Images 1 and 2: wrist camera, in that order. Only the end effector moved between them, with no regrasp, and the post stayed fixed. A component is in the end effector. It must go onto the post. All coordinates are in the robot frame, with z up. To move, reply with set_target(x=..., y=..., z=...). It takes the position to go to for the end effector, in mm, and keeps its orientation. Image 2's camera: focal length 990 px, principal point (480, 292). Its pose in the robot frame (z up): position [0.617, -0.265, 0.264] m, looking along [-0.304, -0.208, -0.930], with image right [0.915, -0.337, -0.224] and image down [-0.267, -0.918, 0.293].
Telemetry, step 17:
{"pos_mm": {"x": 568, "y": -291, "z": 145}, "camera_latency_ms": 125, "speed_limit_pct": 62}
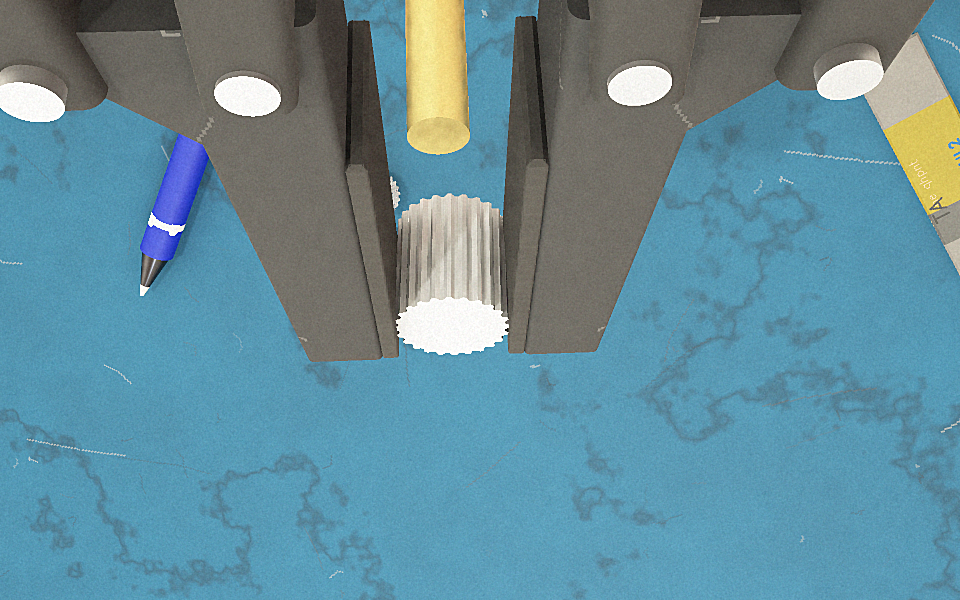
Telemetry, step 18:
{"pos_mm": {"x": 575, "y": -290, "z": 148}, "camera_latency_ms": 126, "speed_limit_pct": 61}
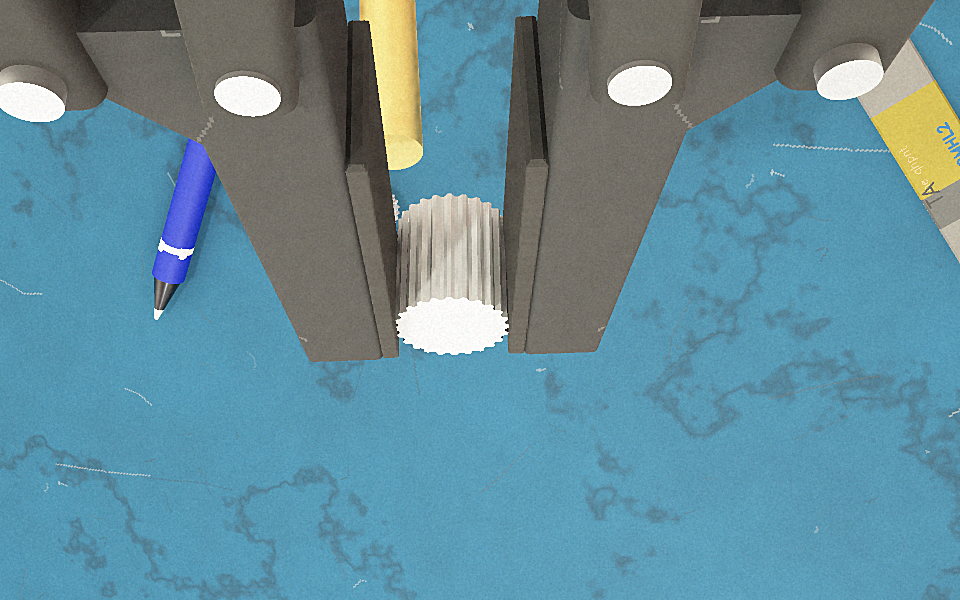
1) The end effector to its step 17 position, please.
set_target(x=568, y=-291, z=145)
